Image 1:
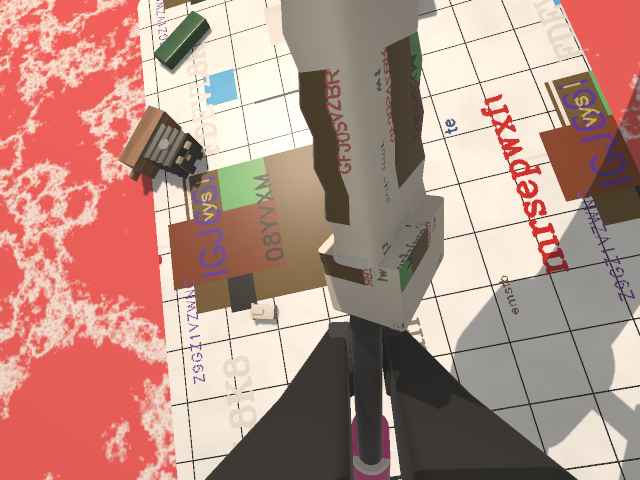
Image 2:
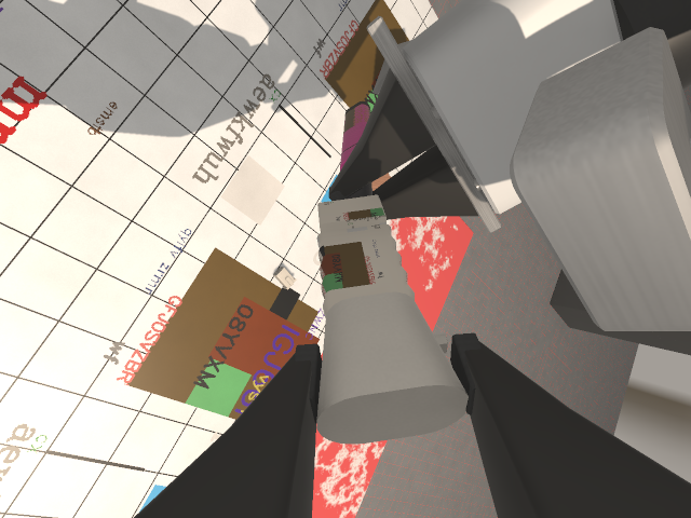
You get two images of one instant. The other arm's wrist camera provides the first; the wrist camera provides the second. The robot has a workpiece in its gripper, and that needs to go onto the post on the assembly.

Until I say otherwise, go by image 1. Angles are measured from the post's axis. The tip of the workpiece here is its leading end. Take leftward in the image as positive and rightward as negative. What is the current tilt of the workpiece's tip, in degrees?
-5.5°

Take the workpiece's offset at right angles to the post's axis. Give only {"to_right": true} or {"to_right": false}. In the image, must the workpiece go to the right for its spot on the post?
{"to_right": false}

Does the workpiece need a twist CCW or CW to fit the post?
It needs a 26.4° twist CCW.

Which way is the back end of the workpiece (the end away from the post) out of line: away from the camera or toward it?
Toward it
